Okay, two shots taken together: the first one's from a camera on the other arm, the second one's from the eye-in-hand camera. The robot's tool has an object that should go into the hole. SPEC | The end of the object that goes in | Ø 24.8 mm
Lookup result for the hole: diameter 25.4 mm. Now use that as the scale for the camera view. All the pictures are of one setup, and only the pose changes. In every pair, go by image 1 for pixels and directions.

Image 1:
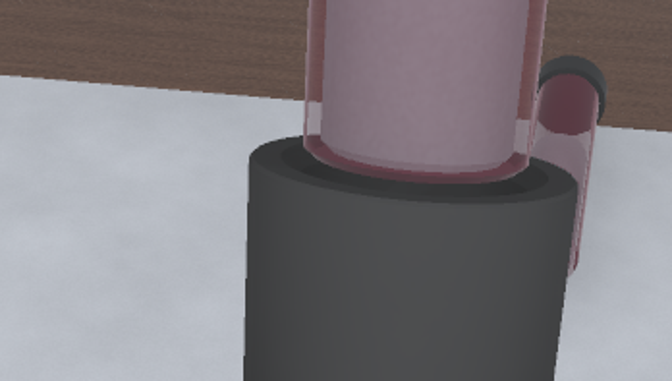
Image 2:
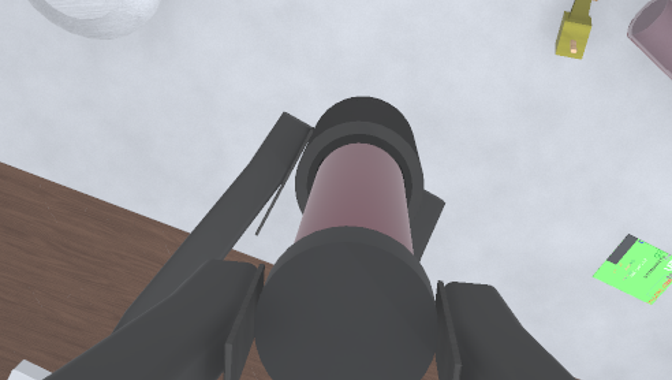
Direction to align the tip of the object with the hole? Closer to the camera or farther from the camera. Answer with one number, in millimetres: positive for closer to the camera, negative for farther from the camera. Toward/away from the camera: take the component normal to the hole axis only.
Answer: 0.0

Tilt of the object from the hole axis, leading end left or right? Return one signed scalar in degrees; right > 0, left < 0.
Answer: 0

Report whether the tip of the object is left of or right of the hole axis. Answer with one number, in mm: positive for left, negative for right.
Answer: 0.0
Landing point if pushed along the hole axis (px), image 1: [415, 165]

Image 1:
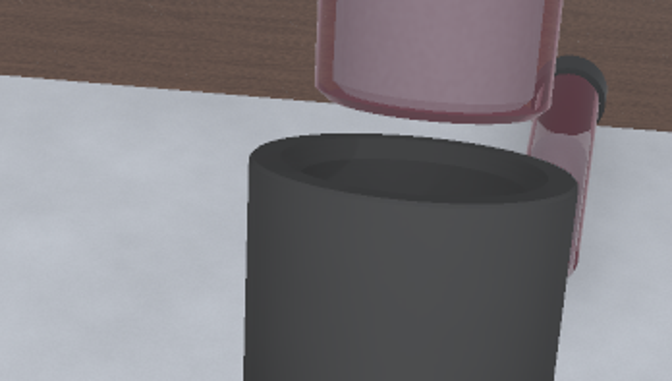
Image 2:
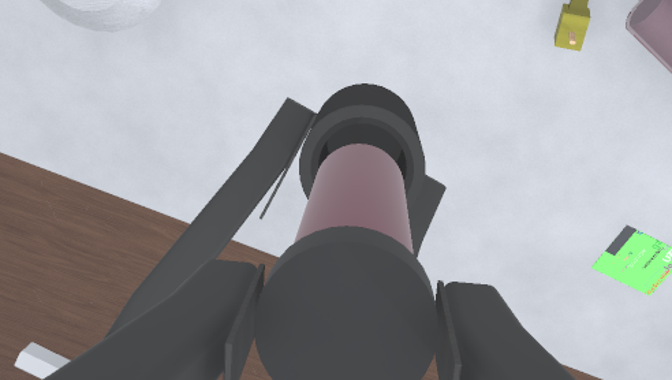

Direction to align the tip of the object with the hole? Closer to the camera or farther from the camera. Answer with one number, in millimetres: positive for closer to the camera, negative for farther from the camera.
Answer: -3.6

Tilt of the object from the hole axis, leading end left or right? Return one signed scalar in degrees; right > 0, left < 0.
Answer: 0

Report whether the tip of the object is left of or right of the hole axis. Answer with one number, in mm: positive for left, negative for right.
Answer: -1.3
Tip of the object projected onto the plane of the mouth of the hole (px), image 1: [426, 172]

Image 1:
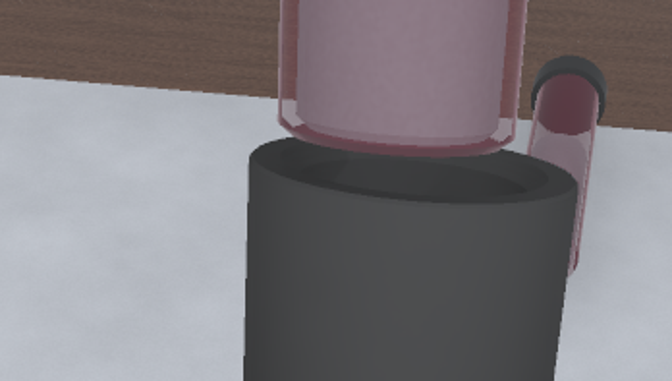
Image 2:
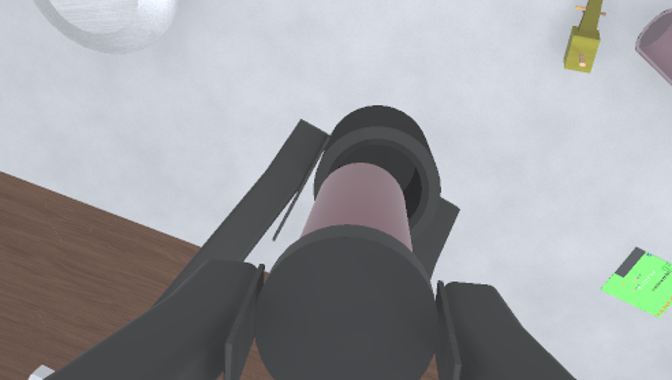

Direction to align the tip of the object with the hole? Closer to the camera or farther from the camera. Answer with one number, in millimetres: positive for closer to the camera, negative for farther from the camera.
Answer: -5.5

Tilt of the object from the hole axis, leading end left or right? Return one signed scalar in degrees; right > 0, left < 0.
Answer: +1

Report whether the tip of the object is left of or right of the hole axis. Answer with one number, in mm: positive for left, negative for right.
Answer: +2.2
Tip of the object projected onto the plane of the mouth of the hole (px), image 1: [394, 173]

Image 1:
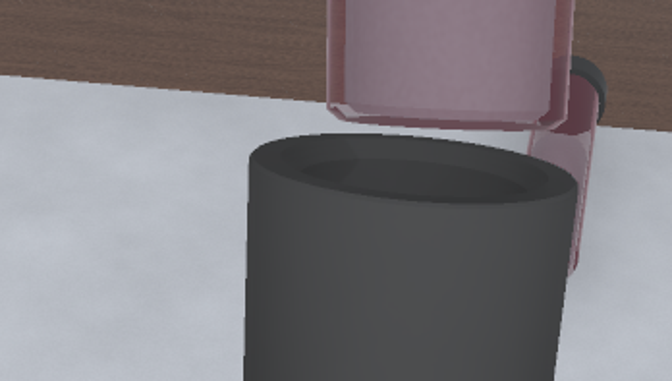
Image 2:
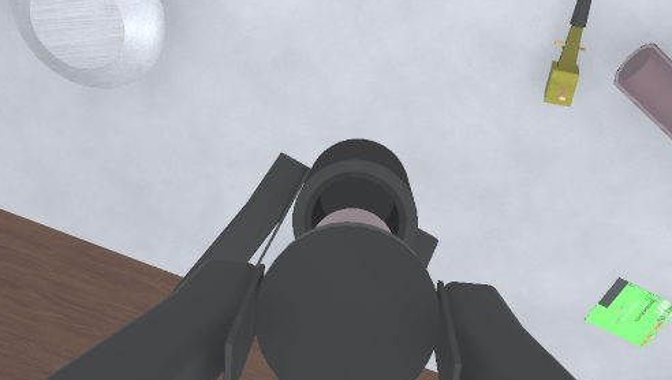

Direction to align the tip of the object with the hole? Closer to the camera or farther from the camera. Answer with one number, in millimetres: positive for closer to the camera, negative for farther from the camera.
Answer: -6.7

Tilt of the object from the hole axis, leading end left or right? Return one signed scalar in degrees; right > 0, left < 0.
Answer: +3

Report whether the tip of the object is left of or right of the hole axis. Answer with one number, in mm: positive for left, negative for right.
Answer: -2.9
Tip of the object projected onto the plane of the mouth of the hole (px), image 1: [441, 180]

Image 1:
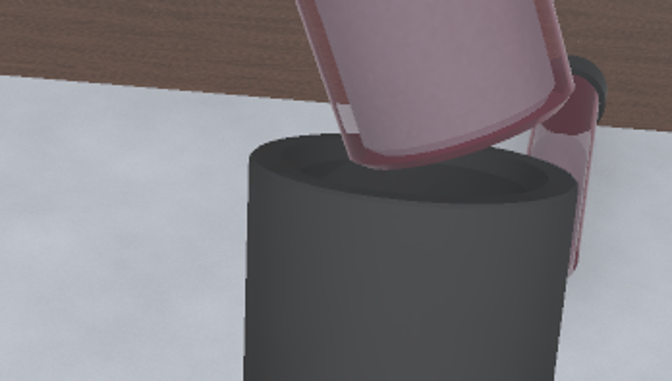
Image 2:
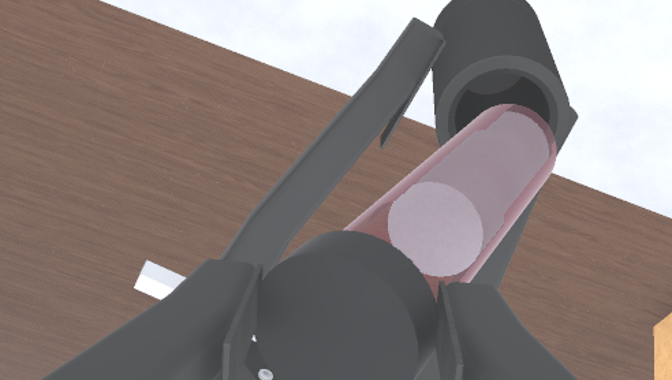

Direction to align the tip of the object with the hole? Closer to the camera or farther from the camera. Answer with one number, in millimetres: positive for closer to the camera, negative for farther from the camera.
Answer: -3.8

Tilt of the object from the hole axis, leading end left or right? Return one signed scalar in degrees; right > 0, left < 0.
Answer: +22

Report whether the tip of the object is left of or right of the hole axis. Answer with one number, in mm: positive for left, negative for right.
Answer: -4.8
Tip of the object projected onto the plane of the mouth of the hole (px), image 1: [458, 176]

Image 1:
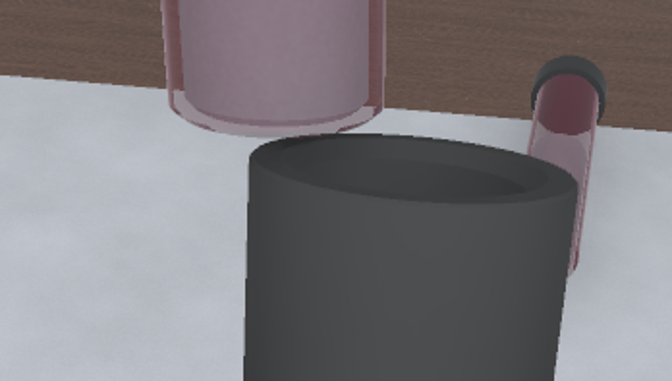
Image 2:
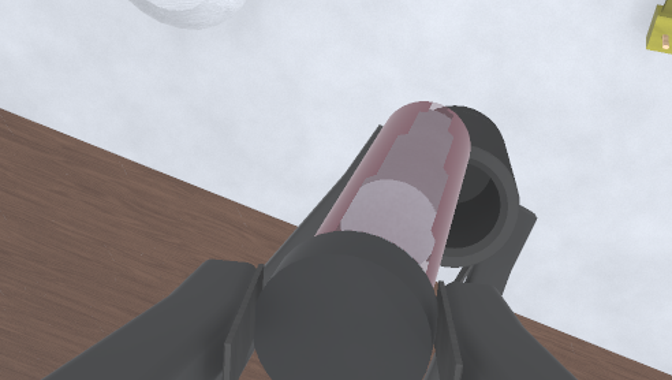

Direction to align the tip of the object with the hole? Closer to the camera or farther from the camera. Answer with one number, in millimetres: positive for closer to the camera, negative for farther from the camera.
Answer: +12.4

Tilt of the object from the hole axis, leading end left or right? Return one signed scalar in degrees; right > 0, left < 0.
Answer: +3

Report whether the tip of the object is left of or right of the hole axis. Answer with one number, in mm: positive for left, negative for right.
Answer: +15.8
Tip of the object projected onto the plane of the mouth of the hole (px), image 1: [276, 132]
